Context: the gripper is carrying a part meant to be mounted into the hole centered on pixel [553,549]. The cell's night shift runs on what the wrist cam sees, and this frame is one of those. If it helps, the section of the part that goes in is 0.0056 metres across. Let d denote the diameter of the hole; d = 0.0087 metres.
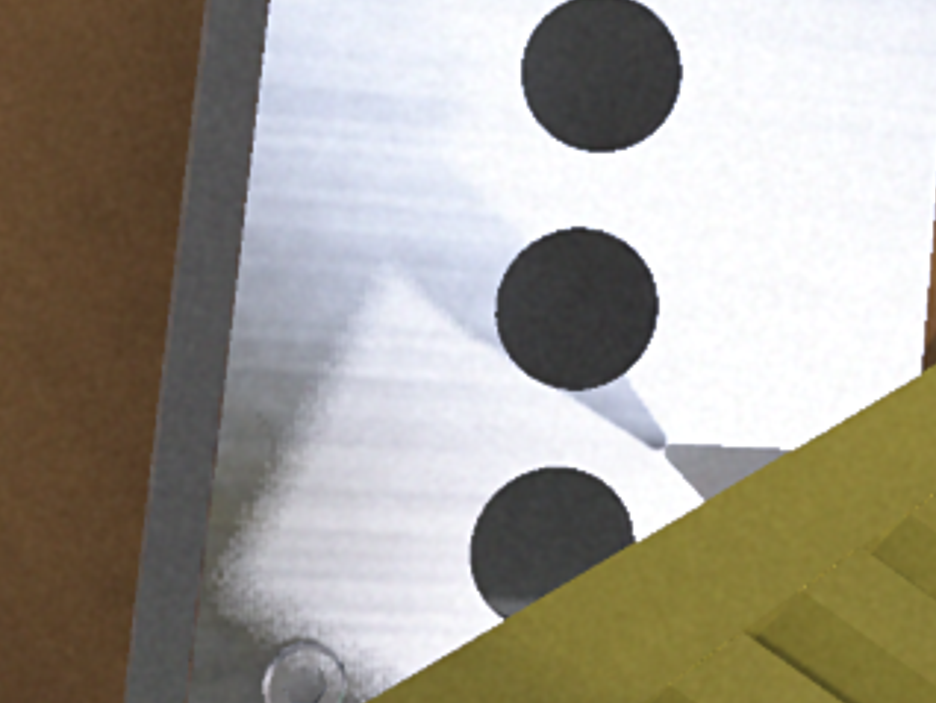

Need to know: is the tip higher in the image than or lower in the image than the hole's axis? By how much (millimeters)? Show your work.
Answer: Tip at (674, 453), hole at (553, 549)
Gap along the axis ≈ 1.9 mm
Pushed straight in, it lands at (668, 449)
Its miss has a component of 95.1 px toward the top of the picture
Scale that way ≈ 19.11 px/mm
Offset = 95.1 / 19.11 = 5.0 mm
Final answer: higher, 5.0 mm

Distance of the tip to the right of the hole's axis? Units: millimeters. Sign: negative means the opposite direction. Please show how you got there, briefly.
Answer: Tip at (674, 453), hole at (553, 549)
Gap along the axis ≈ 1.9 mm
Pushed straight in, it lands at (668, 449)
Its miss has a component of 113.1 px right
Scale that way ≈ 18.95 px/mm
Offset = 113.1 / 18.95 = 6.0 mm
Final answer: +6.0

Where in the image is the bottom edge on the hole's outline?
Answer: (551, 632)

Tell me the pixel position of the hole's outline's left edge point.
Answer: (469, 553)

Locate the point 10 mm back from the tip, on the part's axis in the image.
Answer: (712, 470)

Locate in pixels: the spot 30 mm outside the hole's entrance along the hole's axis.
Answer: (655, 634)

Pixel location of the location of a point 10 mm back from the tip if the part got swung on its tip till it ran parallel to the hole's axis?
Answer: (712, 471)
